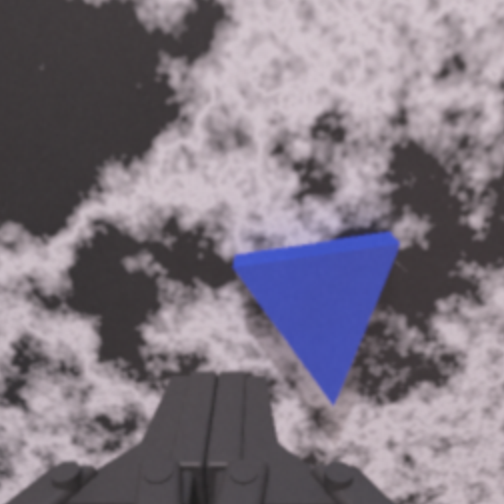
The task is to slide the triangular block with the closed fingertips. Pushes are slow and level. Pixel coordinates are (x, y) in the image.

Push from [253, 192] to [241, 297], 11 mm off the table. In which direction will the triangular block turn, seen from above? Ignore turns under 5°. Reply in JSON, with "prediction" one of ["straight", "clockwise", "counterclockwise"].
{"prediction": "counterclockwise"}
